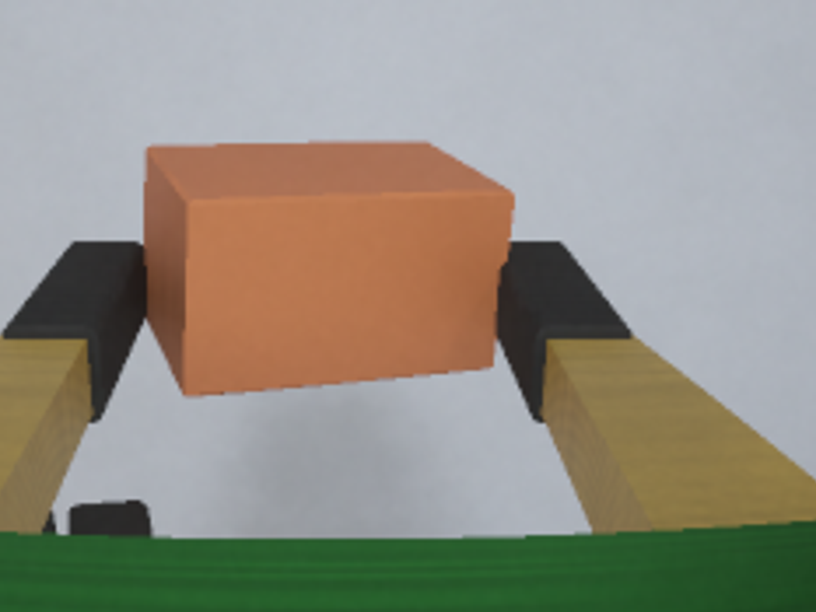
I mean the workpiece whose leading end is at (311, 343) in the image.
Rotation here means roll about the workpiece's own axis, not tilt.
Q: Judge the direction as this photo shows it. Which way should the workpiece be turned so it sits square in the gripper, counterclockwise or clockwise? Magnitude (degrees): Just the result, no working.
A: 19.1° clockwise
